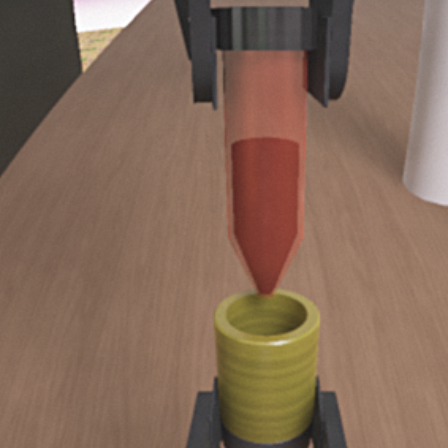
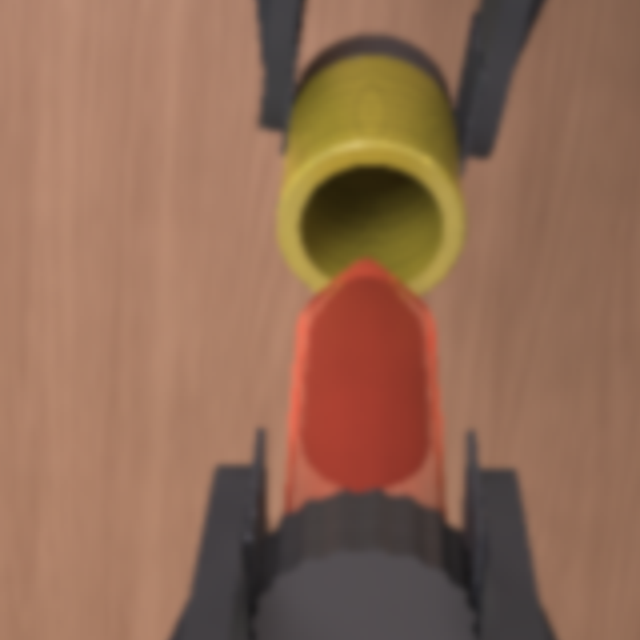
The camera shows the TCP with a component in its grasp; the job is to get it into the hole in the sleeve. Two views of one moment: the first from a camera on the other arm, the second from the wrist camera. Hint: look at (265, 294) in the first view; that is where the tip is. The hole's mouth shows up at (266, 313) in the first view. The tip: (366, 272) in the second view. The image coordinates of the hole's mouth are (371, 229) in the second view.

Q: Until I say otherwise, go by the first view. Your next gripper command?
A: Shift the component 5 mm toward the viewer. Then guide it straight in.
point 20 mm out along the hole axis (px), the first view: (266, 224)
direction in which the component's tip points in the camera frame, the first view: [0.00, 0.82, 0.58]
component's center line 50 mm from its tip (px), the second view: (364, 557)
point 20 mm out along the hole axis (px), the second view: (371, 319)
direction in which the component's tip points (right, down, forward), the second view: [0.01, -0.55, 0.83]
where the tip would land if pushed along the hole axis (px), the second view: (367, 265)
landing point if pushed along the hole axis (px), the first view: (265, 301)
